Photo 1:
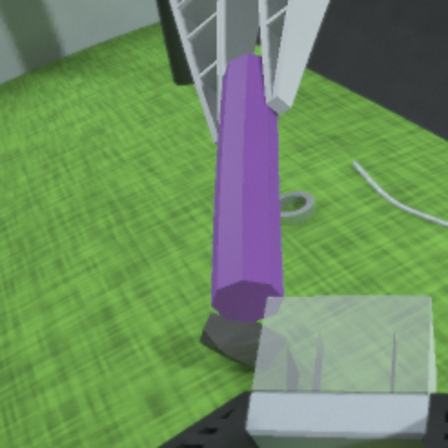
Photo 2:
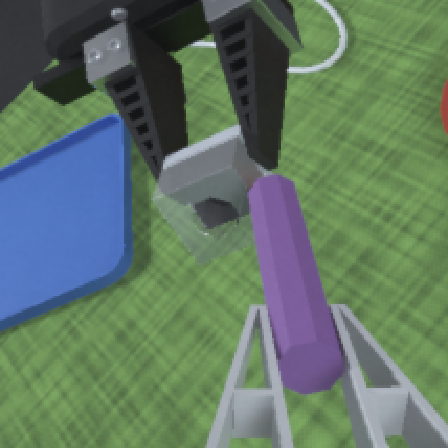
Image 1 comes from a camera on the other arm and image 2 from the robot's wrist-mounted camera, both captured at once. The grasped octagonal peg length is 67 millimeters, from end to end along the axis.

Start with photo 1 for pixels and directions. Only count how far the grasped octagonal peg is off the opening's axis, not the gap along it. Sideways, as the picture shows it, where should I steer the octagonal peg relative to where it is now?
Further right
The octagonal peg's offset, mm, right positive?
-20.5 mm
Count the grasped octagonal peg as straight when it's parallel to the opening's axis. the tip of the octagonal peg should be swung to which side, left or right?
left
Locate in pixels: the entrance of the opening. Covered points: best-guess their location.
(358, 337)
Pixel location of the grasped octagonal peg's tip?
(247, 302)
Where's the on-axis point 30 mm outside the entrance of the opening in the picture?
(371, 207)
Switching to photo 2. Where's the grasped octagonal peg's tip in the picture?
(272, 195)
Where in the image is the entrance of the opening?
(215, 218)
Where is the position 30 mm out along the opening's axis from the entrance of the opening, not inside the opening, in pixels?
(200, 288)
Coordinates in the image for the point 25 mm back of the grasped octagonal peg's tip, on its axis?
(284, 247)
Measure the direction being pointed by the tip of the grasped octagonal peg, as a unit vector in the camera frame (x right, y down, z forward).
[-0.02, -0.46, 0.89]
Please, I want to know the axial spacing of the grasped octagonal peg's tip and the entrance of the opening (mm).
5.5
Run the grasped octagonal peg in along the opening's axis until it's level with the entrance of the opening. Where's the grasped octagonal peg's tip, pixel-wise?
(274, 184)
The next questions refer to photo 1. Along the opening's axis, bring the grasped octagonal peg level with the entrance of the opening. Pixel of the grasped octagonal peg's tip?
(242, 328)
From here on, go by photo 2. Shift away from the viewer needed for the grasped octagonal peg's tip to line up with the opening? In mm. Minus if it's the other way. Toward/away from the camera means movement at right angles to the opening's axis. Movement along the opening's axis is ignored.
14.7
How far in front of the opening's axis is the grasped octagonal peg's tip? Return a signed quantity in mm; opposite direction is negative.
14.7
